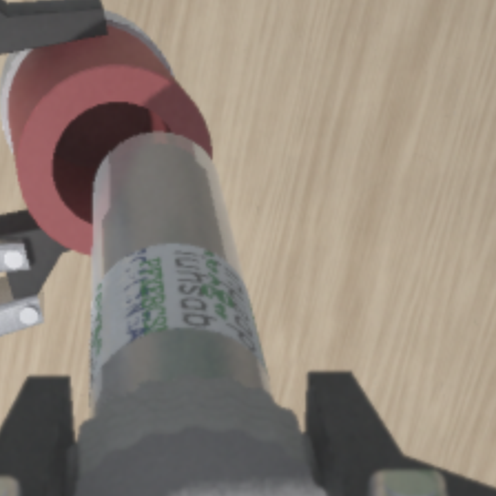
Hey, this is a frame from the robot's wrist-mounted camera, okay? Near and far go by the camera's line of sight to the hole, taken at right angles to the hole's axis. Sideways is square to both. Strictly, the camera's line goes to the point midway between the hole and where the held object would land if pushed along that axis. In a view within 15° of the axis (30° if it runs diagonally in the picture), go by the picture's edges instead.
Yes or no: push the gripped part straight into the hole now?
No. Tilt the gripped part's tail end 9° right, pivoting on its leading end. Move the gripped part 4.8 mm left and 2.9 mm toward the camera. Then push it straight in.
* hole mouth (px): (116, 167)
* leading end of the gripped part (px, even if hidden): (157, 191)
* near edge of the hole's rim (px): (87, 109)
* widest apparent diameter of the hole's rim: 130 px
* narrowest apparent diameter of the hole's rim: 125 px
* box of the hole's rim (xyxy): [52, 101, 179, 228]
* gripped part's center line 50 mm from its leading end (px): (173, 336)
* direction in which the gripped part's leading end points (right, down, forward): [-0.05, -0.59, 0.80]
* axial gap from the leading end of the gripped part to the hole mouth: 13.3 mm
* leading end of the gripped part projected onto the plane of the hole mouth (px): (145, 168)
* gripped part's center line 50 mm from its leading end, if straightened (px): (220, 310)
